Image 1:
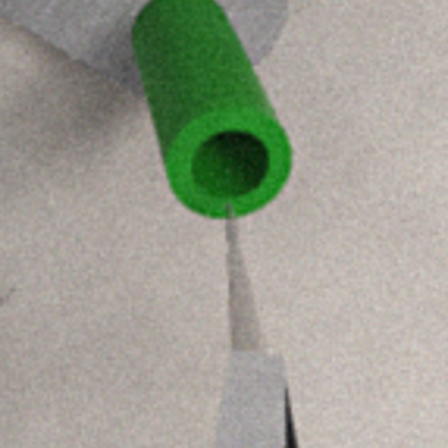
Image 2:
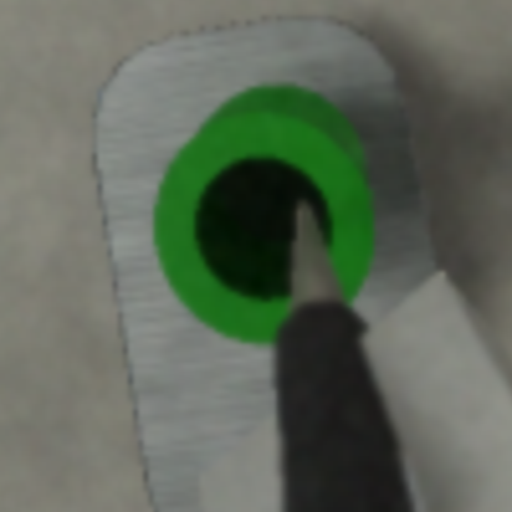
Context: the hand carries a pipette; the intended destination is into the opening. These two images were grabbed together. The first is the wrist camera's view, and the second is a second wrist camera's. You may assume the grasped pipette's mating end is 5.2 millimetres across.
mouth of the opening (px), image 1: x=230, y=165
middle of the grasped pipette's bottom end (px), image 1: x=227, y=204
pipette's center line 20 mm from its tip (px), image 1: x=238, y=274
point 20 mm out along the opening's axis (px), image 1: x=257, y=234
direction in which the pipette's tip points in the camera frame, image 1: [-0.17, -0.45, 0.88]
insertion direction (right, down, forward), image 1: [-0.27, -0.49, 0.83]
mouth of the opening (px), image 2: x=263, y=227
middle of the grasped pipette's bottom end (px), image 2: x=304, y=208
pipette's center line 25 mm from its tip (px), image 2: x=314, y=280
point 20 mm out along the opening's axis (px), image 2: x=254, y=256
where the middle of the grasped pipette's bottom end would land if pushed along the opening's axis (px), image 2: x=305, y=202
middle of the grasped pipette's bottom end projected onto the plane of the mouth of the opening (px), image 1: x=222, y=189
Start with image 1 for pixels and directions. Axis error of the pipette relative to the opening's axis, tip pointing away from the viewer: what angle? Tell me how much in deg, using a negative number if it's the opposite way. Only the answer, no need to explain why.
4
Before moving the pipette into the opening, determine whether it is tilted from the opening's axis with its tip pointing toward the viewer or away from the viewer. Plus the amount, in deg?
4° away
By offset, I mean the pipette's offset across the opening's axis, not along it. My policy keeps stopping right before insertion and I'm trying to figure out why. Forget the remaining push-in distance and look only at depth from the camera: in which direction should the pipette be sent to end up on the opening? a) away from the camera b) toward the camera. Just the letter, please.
b
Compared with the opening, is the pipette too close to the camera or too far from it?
Too far
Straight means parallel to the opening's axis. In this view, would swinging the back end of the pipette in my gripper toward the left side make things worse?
Yes
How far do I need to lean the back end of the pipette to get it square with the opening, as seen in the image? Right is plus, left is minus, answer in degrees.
5°
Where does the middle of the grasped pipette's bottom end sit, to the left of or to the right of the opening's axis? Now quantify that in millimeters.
2.5 mm left
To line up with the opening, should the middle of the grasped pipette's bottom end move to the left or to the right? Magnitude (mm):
2.5 mm right
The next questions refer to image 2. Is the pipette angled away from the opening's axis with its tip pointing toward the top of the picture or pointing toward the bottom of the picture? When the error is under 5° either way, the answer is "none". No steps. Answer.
up
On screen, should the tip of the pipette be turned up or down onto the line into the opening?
down
